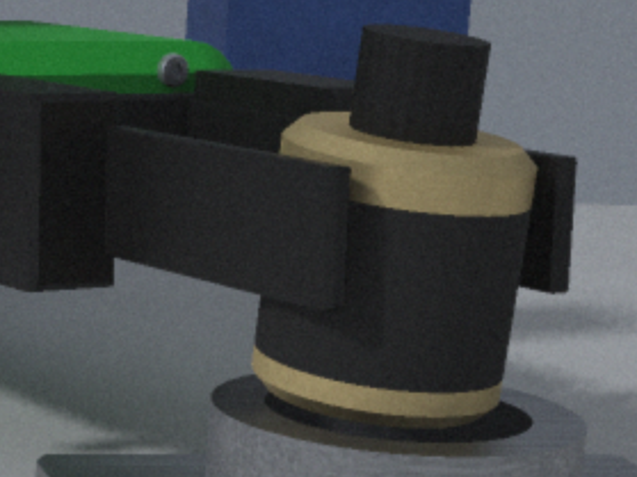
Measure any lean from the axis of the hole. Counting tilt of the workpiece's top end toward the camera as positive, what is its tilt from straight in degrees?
1.7°
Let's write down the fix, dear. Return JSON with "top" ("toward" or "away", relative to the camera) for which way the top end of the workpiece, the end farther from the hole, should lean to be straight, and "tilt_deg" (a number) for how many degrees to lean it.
{"top": "away", "tilt_deg": 1.7}
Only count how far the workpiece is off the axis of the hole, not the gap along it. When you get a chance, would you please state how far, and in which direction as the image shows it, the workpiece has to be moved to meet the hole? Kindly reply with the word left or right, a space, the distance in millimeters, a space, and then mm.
right 3.3 mm
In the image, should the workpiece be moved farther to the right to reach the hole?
Yes
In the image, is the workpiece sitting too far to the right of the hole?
No
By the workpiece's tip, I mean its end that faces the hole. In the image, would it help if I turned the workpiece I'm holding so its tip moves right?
Yes
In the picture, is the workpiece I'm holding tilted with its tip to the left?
Yes
